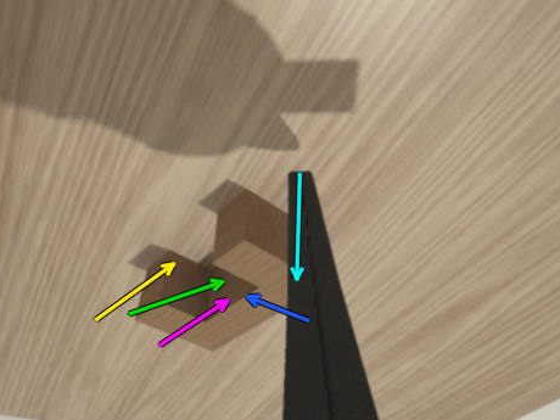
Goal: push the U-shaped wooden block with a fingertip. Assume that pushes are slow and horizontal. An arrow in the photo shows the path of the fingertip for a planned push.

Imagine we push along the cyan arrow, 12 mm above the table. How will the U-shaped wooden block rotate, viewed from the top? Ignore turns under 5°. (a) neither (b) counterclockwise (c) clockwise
c

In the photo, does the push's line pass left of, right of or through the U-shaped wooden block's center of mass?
Right of it

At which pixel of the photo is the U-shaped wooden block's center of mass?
[235, 278]

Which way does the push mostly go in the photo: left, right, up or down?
down

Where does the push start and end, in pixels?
From [299, 174] to [296, 278]
